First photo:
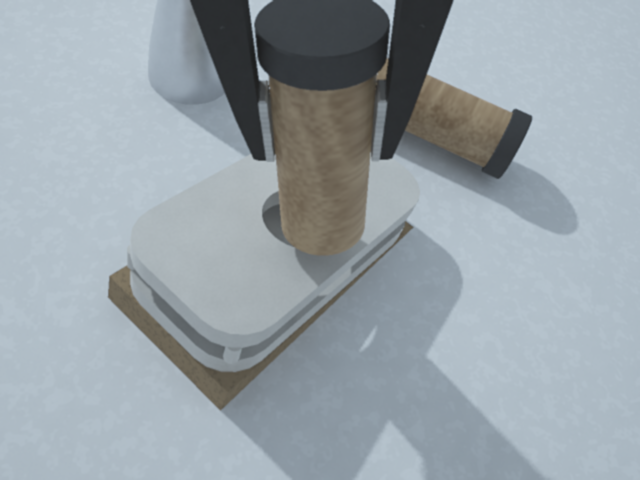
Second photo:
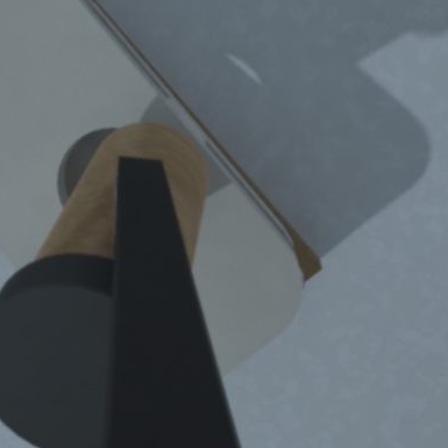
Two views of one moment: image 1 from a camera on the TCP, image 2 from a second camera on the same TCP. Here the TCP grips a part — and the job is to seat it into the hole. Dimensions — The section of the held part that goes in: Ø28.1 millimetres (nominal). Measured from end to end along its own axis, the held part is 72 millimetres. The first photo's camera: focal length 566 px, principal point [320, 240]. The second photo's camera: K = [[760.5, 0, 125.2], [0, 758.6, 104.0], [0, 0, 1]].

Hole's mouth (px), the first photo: [301, 217]
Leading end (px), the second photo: [149, 177]
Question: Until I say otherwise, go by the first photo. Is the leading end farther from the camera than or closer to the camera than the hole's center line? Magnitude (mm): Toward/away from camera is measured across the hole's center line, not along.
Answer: 8.0 mm closer
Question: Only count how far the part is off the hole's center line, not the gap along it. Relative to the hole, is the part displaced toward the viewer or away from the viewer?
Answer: Toward the viewer
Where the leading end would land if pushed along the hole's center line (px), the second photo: [154, 170]
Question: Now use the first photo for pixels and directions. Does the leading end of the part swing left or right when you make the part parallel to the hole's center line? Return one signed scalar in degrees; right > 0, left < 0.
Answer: -14
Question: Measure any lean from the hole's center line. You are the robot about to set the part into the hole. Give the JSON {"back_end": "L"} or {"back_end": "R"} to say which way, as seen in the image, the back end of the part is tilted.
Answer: {"back_end": "L"}
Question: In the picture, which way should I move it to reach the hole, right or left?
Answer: left
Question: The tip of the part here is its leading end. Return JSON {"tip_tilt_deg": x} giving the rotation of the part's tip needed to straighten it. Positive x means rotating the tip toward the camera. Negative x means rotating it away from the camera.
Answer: {"tip_tilt_deg": 4}
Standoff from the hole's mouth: 9.3 mm
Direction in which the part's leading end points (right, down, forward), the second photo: [0.19, -0.33, 0.93]
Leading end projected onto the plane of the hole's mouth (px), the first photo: [316, 240]
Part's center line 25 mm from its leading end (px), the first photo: [322, 167]
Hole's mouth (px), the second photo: [113, 184]
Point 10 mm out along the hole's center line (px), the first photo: [308, 198]
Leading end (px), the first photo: [323, 223]
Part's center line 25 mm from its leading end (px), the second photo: [130, 226]
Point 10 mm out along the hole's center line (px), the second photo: [106, 192]
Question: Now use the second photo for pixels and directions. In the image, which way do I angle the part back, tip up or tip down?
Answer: Tip down
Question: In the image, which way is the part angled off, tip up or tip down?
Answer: Tip up
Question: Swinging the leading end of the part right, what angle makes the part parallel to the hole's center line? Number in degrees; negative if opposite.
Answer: -2
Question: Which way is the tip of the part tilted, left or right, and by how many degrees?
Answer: Right, 2 degrees
